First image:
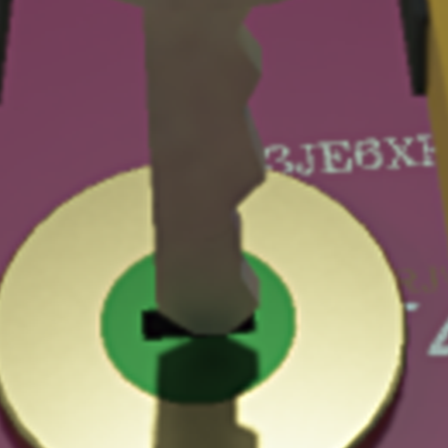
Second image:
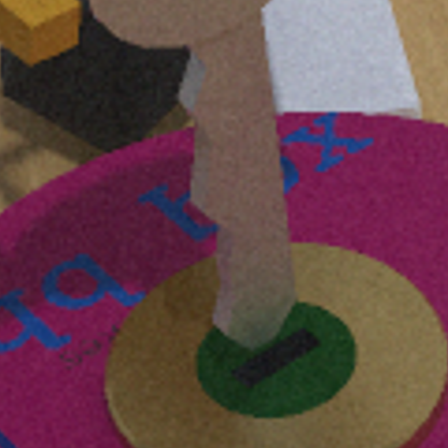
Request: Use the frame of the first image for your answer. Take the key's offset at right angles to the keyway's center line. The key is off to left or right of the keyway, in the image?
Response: Right
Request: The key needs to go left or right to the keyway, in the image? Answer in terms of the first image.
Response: Left
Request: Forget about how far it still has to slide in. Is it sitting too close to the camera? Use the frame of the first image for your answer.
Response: Yes
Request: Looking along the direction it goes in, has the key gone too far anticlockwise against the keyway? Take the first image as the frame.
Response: No
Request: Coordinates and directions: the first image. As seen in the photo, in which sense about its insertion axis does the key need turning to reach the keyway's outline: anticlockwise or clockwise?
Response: anticlockwise
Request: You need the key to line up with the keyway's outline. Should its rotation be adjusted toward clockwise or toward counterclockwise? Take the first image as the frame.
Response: It should be adjusted toward counterclockwise.
